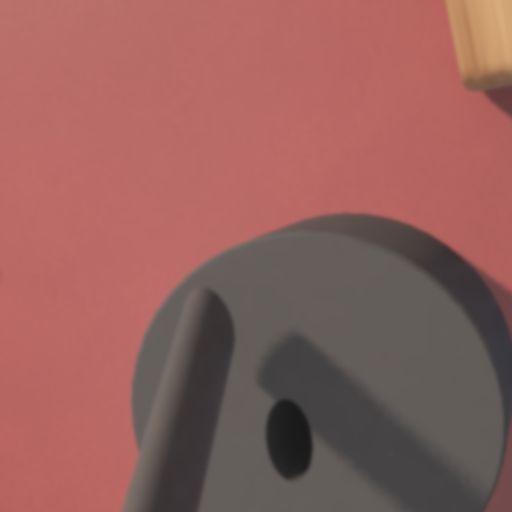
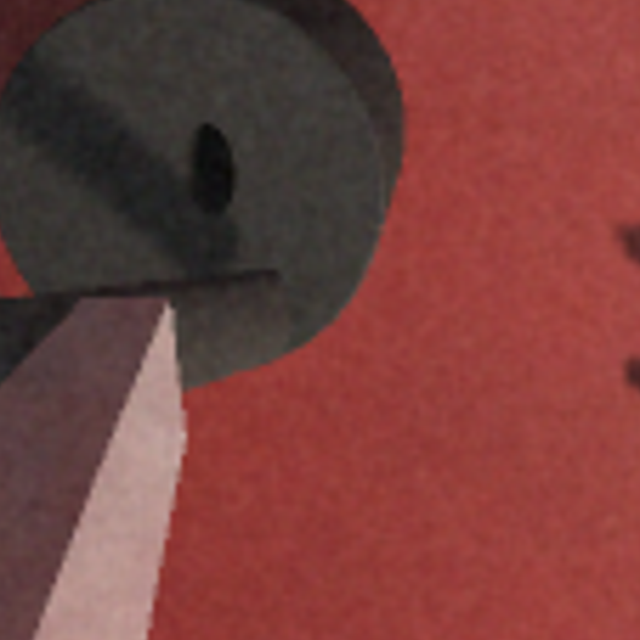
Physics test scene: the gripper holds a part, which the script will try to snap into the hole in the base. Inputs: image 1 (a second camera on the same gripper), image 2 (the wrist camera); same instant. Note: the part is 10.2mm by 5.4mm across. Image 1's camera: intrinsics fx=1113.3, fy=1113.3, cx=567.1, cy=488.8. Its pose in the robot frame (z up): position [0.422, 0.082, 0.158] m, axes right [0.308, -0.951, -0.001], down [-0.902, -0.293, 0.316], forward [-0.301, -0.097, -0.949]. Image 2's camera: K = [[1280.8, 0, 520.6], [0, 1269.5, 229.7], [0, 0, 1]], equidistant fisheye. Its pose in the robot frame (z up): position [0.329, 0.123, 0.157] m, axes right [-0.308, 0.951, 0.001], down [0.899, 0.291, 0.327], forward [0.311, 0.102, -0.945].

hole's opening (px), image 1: (289, 440)
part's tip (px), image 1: (209, 328)
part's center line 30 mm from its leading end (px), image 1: (168, 485)
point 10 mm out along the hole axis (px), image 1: (268, 465)
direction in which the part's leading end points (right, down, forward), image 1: [-0.13, -0.60, 0.79]
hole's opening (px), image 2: (209, 170)
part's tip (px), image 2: (268, 315)
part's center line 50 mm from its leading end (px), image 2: (46, 364)
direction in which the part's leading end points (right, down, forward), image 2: [0.13, -0.01, 0.99]
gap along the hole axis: 0.54 cm
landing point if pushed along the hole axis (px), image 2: (277, 296)
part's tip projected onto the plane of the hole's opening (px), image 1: (223, 320)
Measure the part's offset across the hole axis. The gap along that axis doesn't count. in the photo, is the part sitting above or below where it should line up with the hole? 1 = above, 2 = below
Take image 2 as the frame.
2
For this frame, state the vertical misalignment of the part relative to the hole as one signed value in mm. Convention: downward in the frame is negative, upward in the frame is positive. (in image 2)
-14.8 mm
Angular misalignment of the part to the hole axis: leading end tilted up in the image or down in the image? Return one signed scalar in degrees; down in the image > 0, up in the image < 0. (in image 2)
+18.5
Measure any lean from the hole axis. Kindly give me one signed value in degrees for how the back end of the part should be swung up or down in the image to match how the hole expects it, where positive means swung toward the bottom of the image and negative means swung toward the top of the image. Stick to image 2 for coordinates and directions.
+18.5°
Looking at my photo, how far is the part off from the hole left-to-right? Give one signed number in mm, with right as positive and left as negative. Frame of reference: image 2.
+6.6 mm
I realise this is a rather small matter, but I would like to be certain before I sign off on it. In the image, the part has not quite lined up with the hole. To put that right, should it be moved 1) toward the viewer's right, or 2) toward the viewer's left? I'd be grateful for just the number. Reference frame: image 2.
2
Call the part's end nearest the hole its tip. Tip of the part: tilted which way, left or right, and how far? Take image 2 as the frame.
7.4° to the right
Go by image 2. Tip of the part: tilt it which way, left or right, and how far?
7.4° to the left
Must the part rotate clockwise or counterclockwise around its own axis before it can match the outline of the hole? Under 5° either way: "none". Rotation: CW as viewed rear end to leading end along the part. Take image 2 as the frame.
none
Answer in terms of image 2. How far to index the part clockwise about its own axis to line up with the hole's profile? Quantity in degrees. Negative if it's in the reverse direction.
-1.3
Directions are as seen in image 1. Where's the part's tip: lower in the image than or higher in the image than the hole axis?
higher
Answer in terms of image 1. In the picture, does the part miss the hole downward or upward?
It misses upward in the picture.
